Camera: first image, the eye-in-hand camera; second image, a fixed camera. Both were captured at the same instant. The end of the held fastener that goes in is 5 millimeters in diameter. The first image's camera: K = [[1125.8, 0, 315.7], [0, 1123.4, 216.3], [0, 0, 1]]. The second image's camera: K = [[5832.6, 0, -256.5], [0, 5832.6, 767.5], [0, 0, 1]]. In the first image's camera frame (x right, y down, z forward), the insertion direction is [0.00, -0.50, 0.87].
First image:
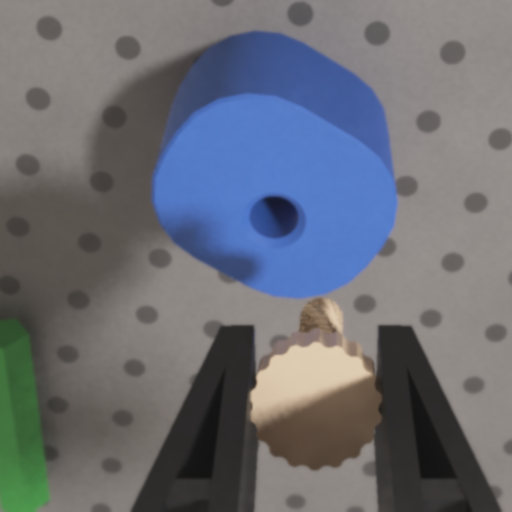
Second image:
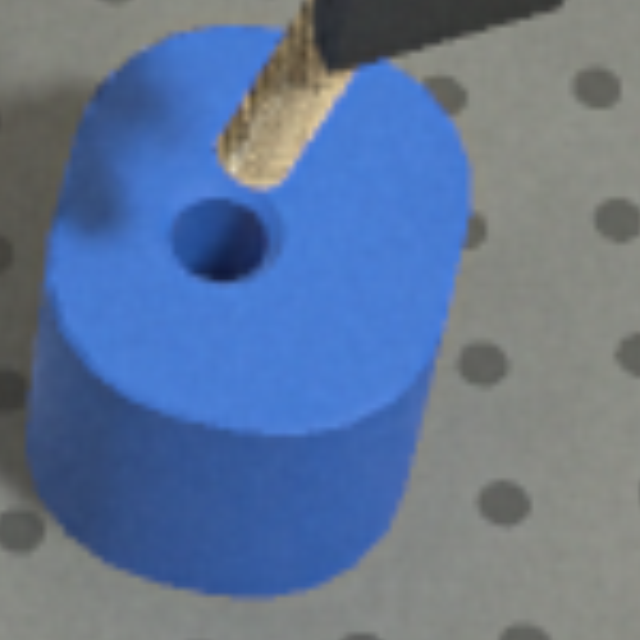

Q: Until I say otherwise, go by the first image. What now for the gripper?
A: Swing the held fastener's back end 20° farther from the camera, pivoting on its tip. Shift the held fastener 6 mm left and 2 mm closer to the camera. Then push it straight in.
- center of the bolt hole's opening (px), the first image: (273, 221)
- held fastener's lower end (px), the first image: (321, 317)
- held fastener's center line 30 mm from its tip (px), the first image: (316, 399)
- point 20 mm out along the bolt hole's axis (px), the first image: (268, 307)
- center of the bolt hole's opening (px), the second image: (220, 231)
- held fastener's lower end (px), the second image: (249, 159)
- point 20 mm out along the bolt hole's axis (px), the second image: (249, 59)
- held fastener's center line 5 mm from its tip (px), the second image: (282, 109)
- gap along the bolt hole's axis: 19 mm
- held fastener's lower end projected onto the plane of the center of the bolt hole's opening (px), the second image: (222, 317)
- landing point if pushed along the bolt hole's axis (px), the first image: (320, 235)

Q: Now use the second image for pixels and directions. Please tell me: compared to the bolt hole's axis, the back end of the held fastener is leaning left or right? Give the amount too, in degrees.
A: right, 17°

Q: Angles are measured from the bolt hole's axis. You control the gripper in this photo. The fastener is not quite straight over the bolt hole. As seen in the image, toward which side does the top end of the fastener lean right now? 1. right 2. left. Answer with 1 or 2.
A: 1
